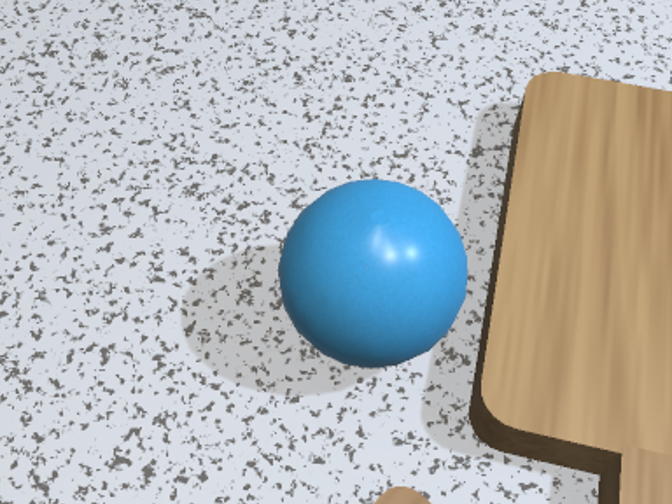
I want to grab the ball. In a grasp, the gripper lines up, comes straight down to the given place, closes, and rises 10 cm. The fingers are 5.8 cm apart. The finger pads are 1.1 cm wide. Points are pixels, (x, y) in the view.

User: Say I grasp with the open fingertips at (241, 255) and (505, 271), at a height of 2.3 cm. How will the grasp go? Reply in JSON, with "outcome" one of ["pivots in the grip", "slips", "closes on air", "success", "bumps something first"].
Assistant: {"outcome": "success"}
